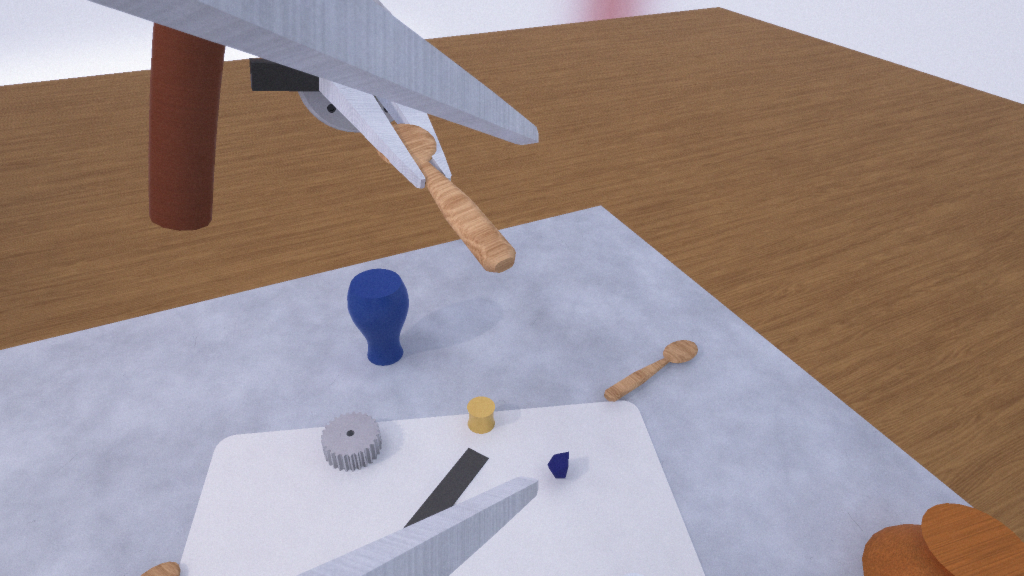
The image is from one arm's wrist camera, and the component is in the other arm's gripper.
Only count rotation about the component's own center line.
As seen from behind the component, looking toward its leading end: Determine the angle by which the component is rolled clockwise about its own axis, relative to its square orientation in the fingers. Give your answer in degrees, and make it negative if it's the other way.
20.0

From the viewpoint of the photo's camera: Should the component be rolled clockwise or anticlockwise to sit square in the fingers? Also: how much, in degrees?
clockwise, 20.0°

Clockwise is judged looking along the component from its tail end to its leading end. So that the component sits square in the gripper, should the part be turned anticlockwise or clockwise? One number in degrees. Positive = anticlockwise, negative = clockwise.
20.0

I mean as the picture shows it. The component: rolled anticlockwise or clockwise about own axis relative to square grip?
anticlockwise
